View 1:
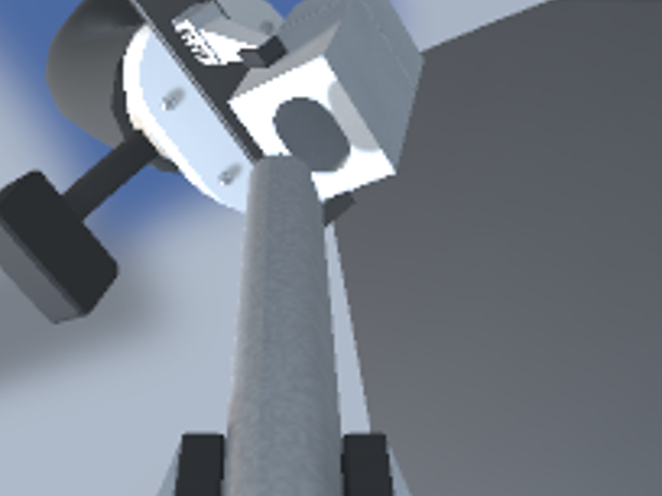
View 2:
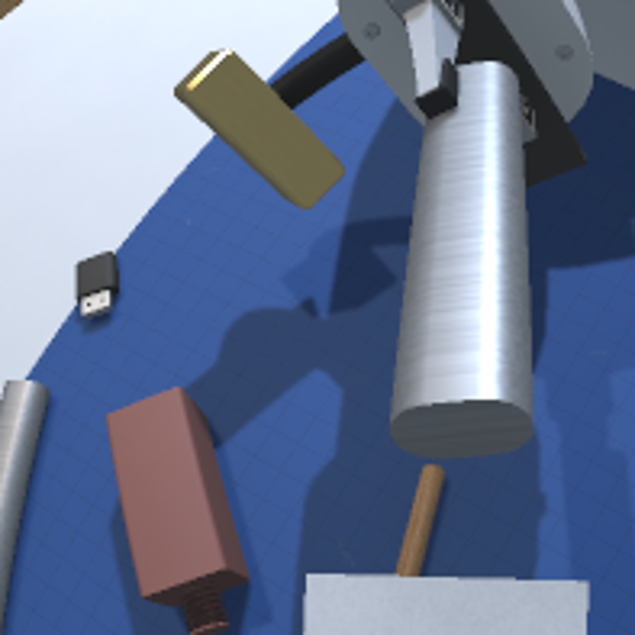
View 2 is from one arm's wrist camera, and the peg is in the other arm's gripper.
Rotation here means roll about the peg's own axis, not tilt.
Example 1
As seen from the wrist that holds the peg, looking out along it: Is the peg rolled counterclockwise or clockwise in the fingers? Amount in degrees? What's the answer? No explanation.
Counterclockwise, 19°
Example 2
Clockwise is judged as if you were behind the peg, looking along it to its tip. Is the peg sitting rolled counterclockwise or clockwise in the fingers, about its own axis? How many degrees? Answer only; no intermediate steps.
Counterclockwise, 19°
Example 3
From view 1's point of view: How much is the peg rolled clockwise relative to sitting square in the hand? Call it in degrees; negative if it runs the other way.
-19
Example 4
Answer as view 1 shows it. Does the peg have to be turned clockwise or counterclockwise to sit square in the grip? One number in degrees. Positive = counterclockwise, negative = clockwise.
-19
